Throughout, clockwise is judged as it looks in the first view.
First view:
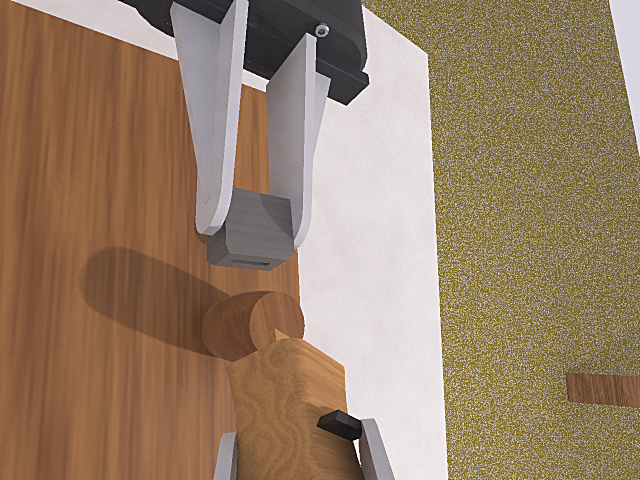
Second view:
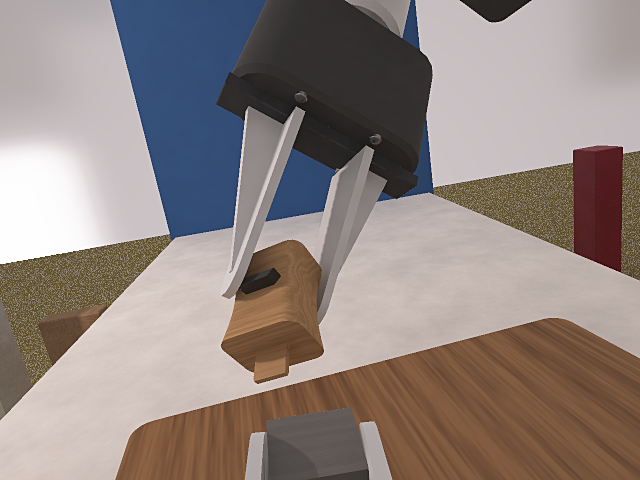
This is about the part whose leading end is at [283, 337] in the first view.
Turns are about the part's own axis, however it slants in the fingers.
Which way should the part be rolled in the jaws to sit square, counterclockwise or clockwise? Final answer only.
Clockwise

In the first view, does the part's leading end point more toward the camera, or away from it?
Away

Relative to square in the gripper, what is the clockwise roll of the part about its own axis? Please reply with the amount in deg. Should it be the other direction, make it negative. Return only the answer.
-32.5
